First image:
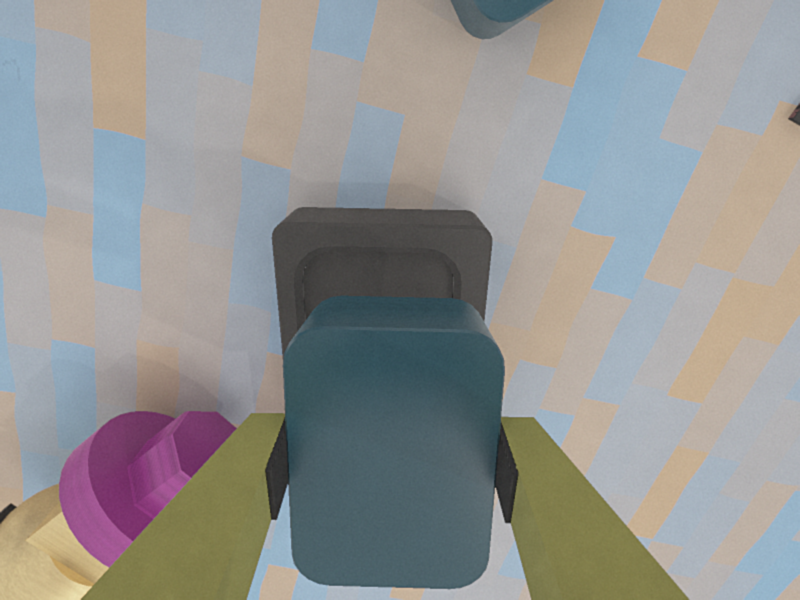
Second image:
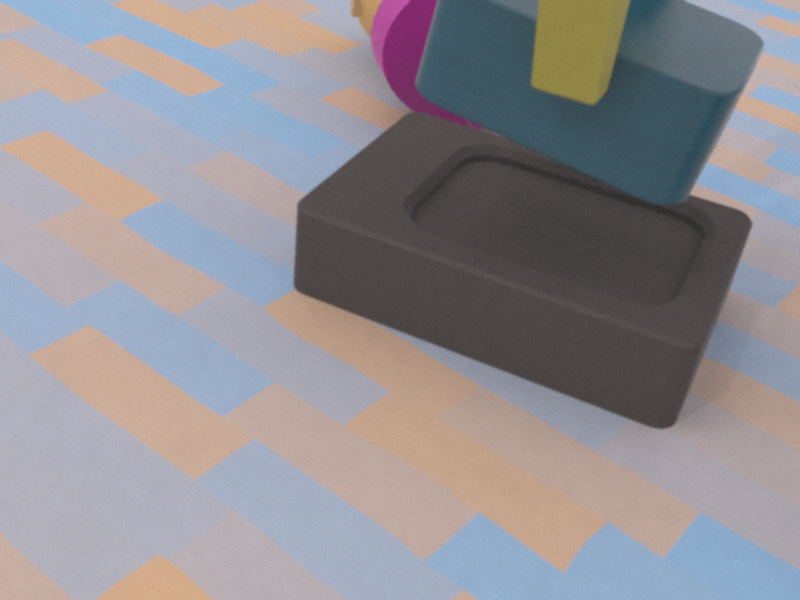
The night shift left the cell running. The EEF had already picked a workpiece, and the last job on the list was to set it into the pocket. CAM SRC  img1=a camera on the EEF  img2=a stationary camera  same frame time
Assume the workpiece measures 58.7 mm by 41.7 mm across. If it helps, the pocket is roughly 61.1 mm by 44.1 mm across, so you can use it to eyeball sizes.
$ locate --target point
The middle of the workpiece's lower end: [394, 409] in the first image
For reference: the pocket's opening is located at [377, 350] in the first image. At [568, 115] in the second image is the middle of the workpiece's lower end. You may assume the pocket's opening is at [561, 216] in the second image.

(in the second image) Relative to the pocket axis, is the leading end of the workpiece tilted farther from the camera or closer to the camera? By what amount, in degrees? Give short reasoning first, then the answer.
Leading end at [568, 115]
10 mm back along its center line: [585, 72]
If it were straight, that would be at [578, 70]
The difference has a component of 0.3 px closer to the camera
At about 1.89 px/mm, that's 0.3 / 1.89 = 0.2 mm
Its back end leans asin(0.2 / 10) = 1° that way, so its leading end points farther from the camera
=> farther, 1°
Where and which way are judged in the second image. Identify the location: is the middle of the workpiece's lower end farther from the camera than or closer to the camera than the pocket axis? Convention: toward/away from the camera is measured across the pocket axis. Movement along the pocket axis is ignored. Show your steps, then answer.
The second image: leading end at [568, 115], pocket at [561, 216]
The first image: leading end at [394, 409], pocket at [377, 350]
Let g be the gap along the axis, d the offset away from the second image's camera, and s the offset to the right in the second image
s ≈ -3.2 mm
In the second image it looks 20.6 mm out along the axis: 0.87 g + 0.49 d = 20.6
In the first image it looks 5.5 mm across the axis (right is positive): -0.96 d - 0.3 s = 5.5
Solving: g = 26.3 mm, d = -4.7 mm
=> closer
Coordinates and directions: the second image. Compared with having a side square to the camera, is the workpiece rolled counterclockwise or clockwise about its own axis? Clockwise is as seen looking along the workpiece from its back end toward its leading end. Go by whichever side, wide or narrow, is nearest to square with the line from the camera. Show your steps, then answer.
Across its leading end, its midline runs from [445, 60] to [698, 173]
Square to the camera, that would run from [438, 68] to [701, 163]
So it's rolled about 10° clockwise
=> clockwise
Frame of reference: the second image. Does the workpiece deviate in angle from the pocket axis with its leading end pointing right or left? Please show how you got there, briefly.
Leading end at [568, 115]
10 mm back along its center line: [585, 72]
If it were straight, that would be at [578, 70]
The difference has a component of 7.1 px right
At about 5.01 px/mm, that's 7.1 / 5.01 = 1.4 mm
Its back end leans asin(1.4 / 10) = 8° that way, so its leading end points left
=> left
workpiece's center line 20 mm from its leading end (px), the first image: [392, 457]
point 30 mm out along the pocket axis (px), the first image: [372, 411]
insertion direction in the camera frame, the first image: [0.00, -0.38, 0.93]
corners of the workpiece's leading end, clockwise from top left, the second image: [404, 91], [481, 34], [718, 137], [675, 215]
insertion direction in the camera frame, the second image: [-0.10, 0.81, 0.58]
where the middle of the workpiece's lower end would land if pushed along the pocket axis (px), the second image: [545, 223]
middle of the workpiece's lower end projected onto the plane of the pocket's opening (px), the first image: [395, 356]
